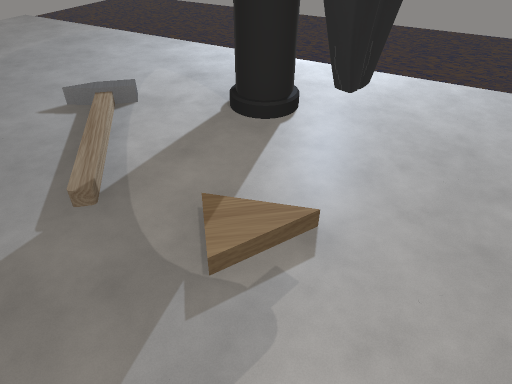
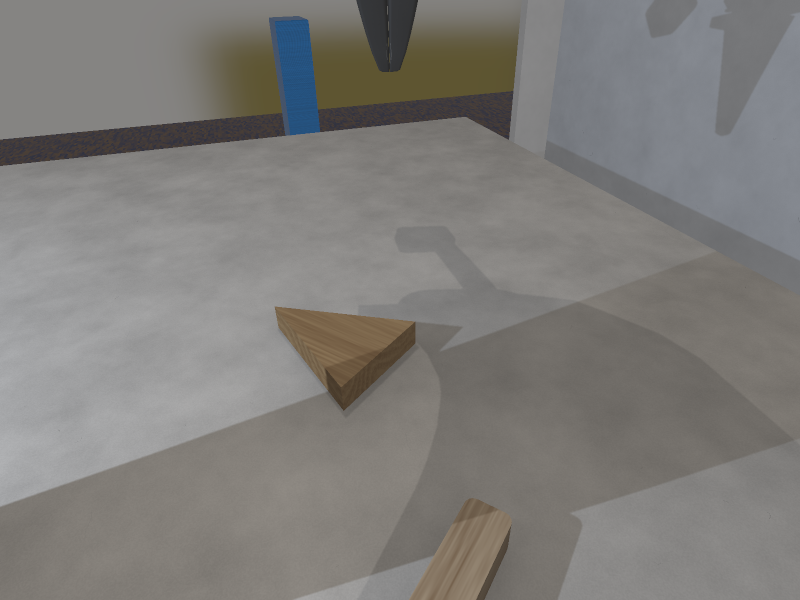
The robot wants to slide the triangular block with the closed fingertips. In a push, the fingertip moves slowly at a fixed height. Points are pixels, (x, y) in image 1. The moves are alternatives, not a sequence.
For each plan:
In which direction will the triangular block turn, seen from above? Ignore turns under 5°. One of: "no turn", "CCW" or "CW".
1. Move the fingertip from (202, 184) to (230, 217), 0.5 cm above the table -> CCW
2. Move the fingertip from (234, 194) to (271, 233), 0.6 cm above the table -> CW
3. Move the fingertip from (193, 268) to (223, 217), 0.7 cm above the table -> CW
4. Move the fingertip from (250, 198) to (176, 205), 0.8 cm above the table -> CCW
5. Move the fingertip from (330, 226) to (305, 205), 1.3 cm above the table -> CCW
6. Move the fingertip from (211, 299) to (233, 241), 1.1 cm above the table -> CW
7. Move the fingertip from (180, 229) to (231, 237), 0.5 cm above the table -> CCW
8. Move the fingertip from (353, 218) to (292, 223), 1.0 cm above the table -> CCW
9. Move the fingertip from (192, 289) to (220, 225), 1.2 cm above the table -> CW
